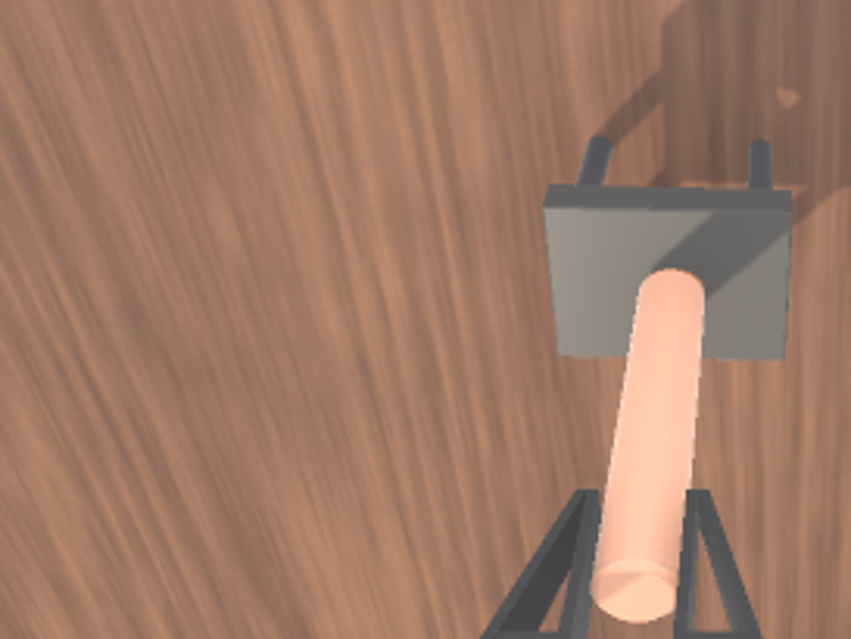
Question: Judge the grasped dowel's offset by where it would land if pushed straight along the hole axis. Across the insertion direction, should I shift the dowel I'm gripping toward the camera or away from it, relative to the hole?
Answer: I should shift it away from the camera.

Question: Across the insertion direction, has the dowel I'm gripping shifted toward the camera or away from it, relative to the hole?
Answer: It has shifted toward the camera.
